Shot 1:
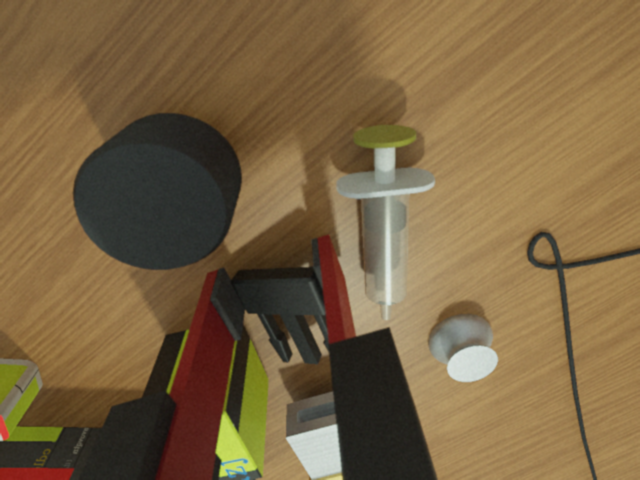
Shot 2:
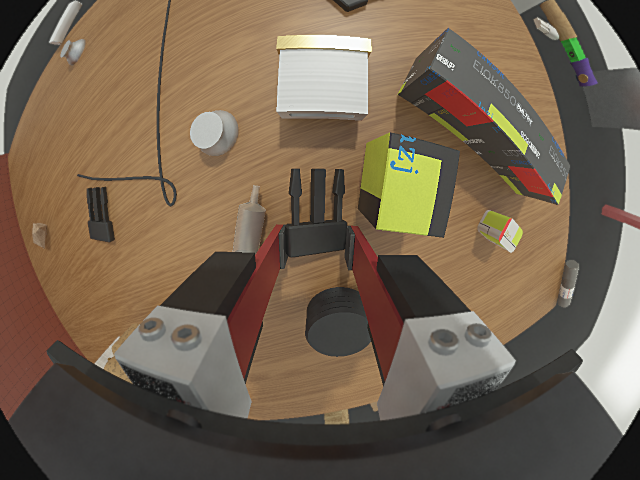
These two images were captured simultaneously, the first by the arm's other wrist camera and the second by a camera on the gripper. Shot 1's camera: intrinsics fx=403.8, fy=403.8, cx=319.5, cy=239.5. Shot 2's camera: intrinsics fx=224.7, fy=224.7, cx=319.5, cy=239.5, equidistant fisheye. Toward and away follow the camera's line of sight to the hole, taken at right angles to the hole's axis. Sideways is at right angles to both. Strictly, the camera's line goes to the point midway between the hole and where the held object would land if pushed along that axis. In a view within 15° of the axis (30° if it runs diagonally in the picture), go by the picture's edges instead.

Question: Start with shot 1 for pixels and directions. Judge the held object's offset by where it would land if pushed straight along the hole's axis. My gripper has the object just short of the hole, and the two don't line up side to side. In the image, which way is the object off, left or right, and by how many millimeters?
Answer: Right, 2.1 mm
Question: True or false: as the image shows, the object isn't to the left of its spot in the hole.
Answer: True
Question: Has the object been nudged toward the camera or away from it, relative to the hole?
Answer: Away from it
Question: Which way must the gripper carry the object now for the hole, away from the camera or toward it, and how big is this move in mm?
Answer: Toward the camera, 2.7 mm.
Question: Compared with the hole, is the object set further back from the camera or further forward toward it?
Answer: Further back
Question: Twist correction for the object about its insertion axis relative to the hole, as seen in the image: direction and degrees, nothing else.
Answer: counterclockwise 24°
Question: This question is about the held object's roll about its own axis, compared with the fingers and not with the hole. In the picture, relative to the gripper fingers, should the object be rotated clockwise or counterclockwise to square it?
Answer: It should be rotated counterclockwise.
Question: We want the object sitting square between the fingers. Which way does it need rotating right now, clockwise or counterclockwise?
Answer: It needs rotating counterclockwise, by 24°.
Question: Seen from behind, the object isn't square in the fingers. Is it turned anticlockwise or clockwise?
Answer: clockwise
